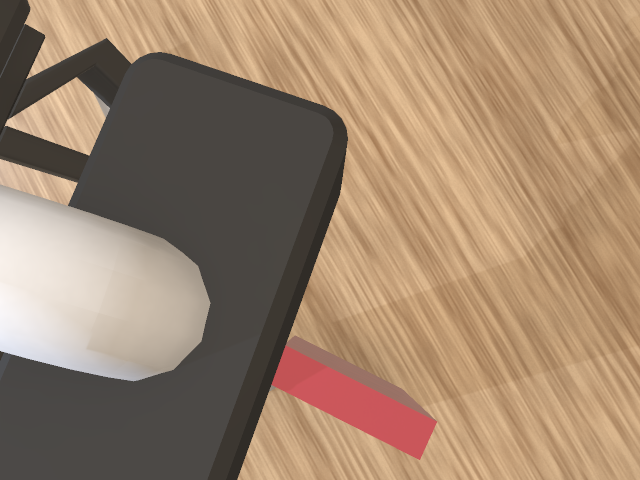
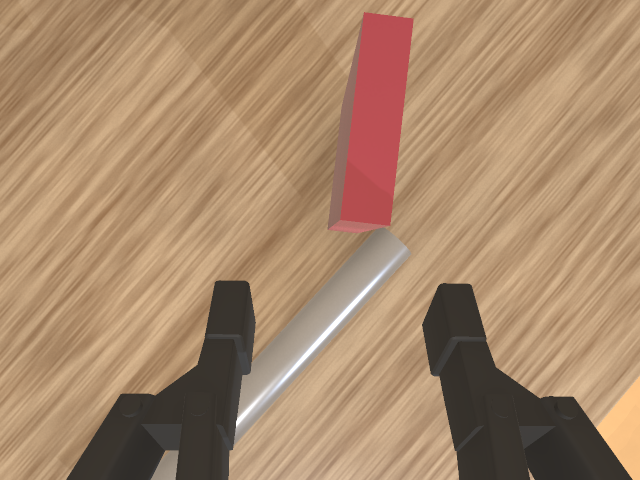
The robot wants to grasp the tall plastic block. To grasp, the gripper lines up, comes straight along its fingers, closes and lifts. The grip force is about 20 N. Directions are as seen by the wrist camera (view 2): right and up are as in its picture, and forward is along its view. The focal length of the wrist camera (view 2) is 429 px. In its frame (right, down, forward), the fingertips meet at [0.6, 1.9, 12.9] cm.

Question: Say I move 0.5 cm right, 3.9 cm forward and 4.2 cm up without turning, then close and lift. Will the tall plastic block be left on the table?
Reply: No.
